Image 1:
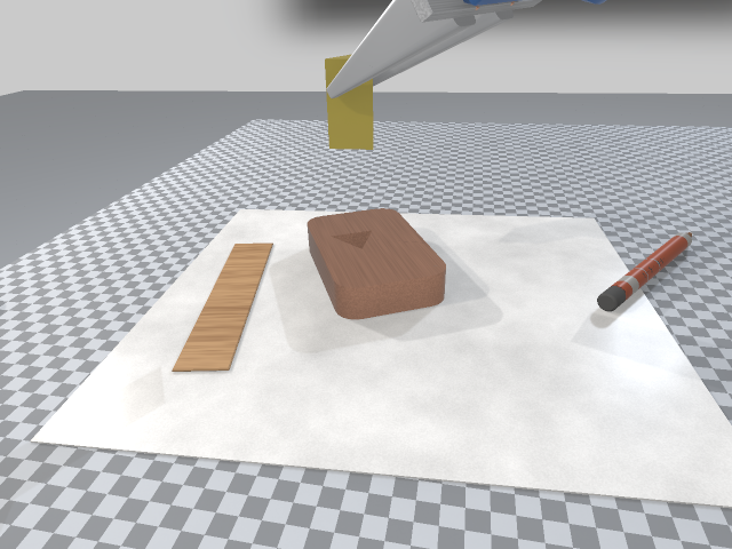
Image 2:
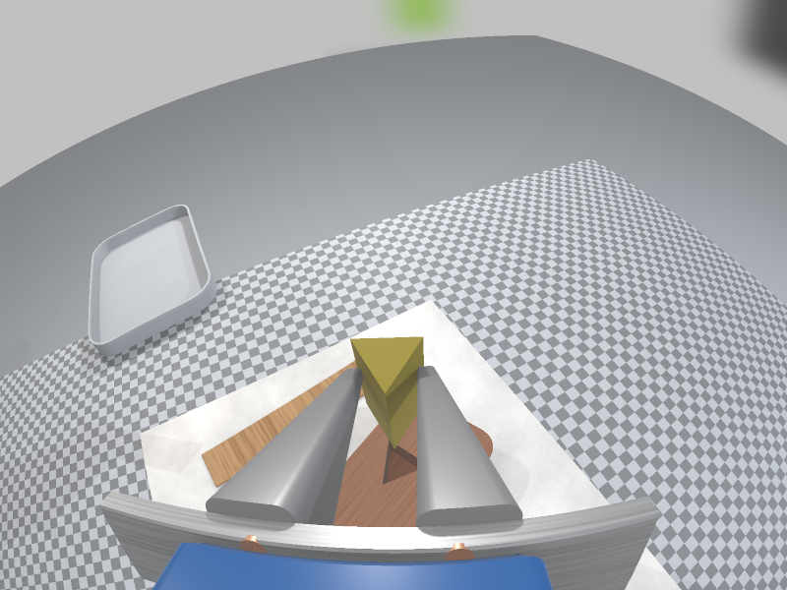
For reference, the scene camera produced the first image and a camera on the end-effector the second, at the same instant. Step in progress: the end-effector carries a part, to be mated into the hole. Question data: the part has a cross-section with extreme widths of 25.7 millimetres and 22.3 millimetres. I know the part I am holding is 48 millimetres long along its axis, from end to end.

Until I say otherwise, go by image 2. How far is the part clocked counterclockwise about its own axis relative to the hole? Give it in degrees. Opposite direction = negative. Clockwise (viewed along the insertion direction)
+36
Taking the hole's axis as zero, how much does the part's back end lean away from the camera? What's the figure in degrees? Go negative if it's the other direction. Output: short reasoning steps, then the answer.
If it were straight, the part would be seen about 27° from end-on
It's seen about 26° from end-on
Its back end leans 27 - 26 = 1° towards the camera, so its lower end points away from the camera
Answer: -1
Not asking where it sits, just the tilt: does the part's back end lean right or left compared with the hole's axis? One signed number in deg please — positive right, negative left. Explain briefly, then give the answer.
Lower end at (395, 417)
30 mm back along its center line: (389, 383)
If it were straight, that would be at (390, 382)
The difference has a component of 0.1 px left
At about 2.68 px/mm, that's 0.1 / 2.68 = 0.0 mm
Its back end leans asin(0.0 / 30) = 0° that way
Answer: 0
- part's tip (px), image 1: (353, 145)
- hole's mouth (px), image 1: (355, 238)
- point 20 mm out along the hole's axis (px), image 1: (354, 209)
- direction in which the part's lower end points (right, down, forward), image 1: [0.02, 0.87, 0.49]
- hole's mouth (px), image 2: (399, 462)
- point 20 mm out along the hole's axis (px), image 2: (398, 450)
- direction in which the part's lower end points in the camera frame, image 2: [0.07, 0.69, 0.72]
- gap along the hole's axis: 59.7 mm
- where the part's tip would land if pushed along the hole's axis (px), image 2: (401, 463)
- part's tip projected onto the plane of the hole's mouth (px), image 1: (356, 238)
